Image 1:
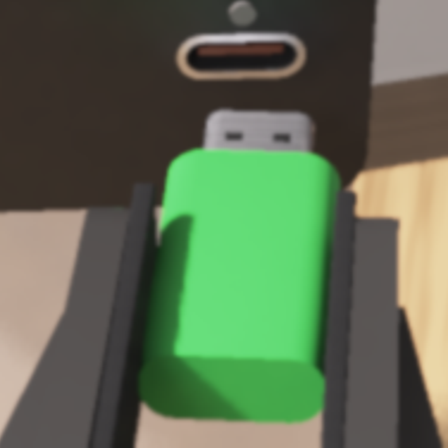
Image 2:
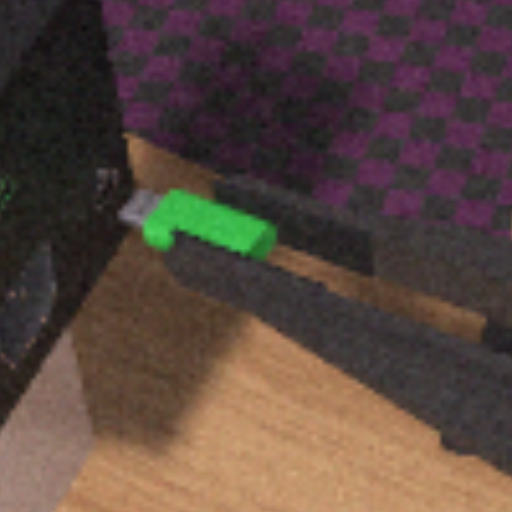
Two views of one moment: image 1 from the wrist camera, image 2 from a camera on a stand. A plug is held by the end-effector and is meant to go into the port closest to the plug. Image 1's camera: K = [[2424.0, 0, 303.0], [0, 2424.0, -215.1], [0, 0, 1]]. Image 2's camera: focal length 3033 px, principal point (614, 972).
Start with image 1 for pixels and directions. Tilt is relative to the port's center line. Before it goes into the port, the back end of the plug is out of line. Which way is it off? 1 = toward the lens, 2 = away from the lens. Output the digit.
1
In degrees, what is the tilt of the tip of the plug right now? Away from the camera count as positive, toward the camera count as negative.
+2°
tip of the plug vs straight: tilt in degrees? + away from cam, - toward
+2°
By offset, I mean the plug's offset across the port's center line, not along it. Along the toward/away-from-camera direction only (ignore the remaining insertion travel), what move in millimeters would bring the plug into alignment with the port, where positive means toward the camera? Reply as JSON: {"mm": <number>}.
{"mm": 3.6}
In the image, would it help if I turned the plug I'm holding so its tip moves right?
No
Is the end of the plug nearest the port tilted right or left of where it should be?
right
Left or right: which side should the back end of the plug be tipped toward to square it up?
Right
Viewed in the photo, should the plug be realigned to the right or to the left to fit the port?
Left
